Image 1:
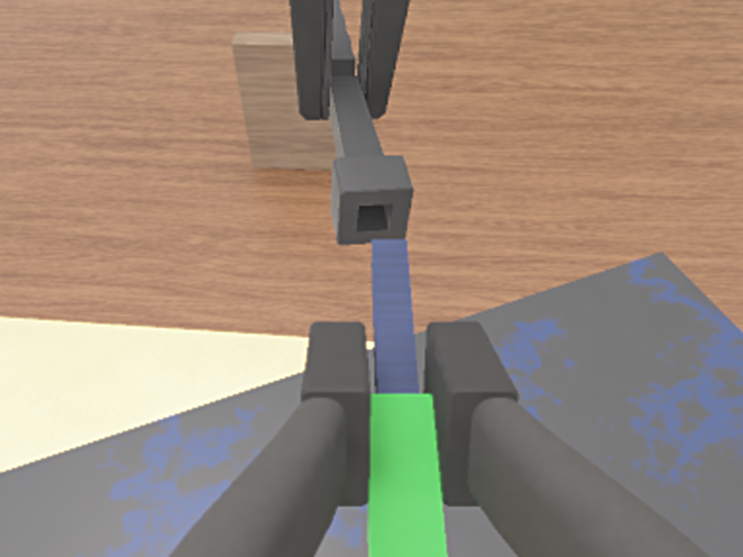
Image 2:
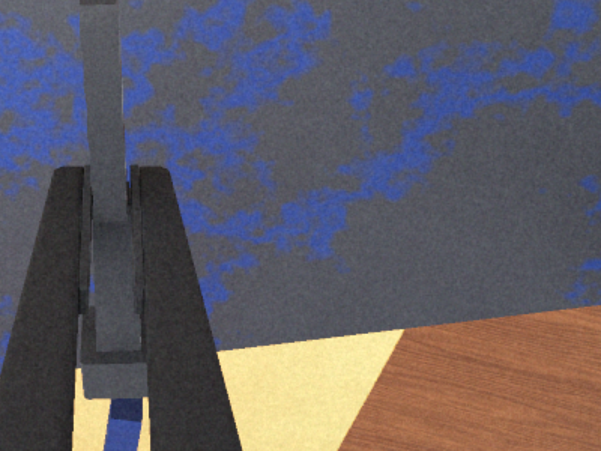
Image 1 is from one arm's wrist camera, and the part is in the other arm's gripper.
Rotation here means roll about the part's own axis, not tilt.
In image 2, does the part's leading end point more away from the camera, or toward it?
Away
